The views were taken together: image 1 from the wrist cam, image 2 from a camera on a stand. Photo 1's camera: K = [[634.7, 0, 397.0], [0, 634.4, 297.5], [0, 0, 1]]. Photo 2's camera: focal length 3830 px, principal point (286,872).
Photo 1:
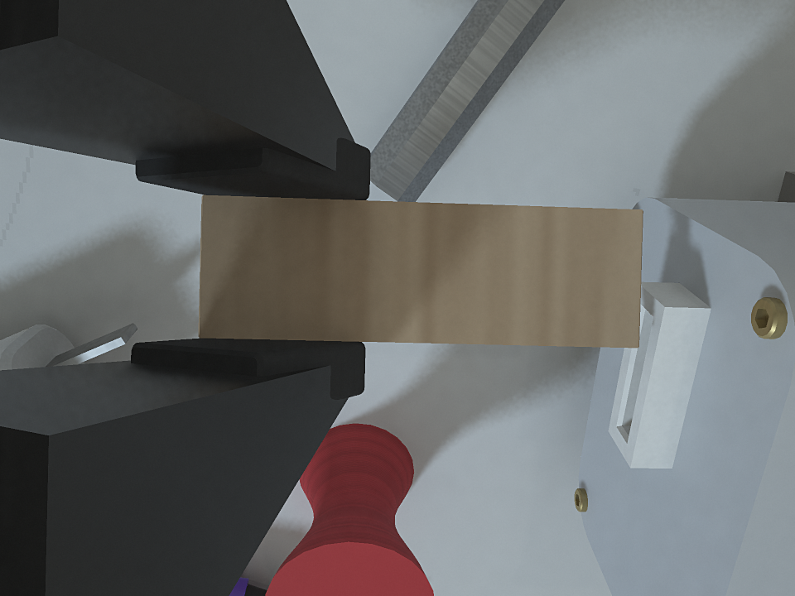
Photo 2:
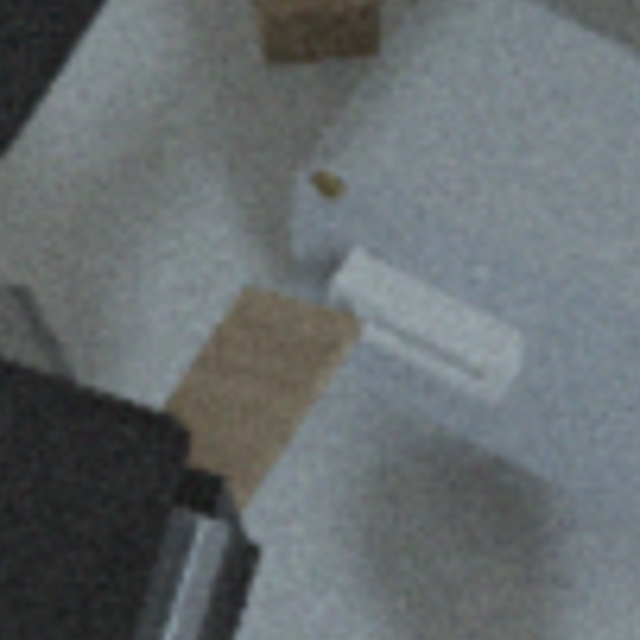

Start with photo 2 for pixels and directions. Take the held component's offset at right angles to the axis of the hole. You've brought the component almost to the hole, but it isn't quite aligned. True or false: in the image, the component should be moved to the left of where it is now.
False
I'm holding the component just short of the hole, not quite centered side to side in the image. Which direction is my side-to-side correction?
Rightward.
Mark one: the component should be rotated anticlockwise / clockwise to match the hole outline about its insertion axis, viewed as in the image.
clockwise
